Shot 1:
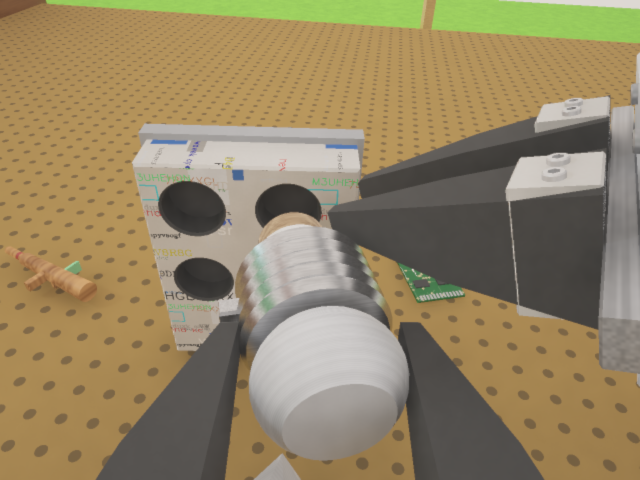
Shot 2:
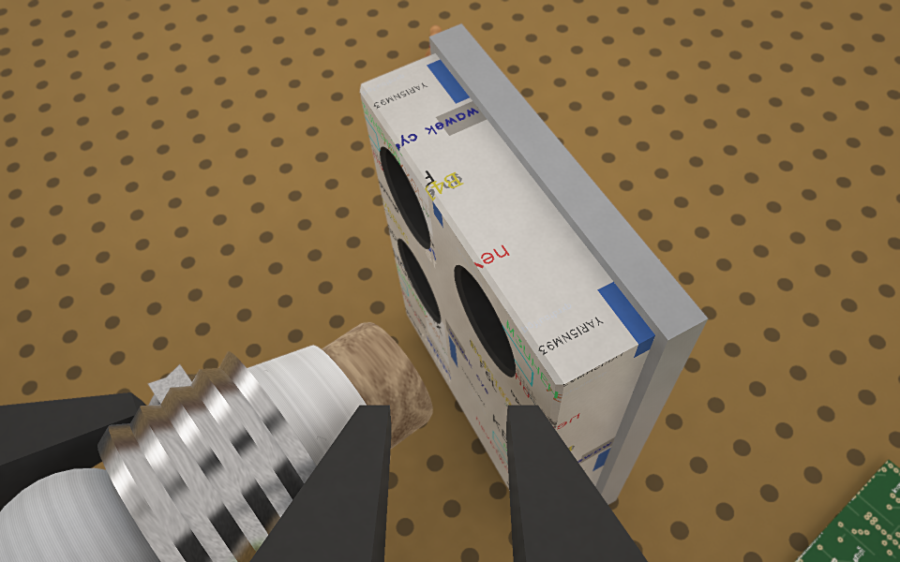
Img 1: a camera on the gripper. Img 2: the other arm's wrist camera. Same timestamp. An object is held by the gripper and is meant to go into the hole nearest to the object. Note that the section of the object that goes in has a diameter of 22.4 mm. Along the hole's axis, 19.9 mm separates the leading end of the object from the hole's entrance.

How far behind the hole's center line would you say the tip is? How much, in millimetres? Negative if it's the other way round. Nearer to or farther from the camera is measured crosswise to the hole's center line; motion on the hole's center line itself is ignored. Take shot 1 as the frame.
-2.7
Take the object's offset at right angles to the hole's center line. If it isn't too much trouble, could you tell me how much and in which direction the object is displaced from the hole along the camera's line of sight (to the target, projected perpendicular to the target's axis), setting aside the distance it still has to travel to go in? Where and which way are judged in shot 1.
2.7 mm toward the camera
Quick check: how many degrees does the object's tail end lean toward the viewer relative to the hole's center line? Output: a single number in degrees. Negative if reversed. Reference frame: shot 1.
6
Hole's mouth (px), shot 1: (288, 212)
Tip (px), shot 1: (291, 240)
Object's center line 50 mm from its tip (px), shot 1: (320, 348)
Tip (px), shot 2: (398, 369)
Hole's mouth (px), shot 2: (483, 321)
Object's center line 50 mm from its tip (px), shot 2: (155, 538)
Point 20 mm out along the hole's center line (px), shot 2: (393, 366)
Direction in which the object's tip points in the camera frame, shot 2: [0.78, -0.51, 0.37]
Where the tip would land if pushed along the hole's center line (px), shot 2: (489, 323)
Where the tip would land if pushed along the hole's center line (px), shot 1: (294, 206)
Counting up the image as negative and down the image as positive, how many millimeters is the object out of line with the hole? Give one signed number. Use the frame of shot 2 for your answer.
+0.9 mm
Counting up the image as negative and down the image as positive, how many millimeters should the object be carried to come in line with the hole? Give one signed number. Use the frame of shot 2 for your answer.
-0.9 mm
